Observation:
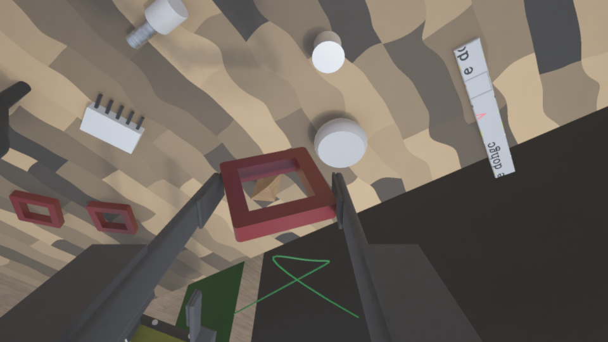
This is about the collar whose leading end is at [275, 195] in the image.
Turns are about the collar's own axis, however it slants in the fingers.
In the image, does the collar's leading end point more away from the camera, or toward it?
away
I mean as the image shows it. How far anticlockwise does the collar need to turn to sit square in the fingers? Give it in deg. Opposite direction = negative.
-19
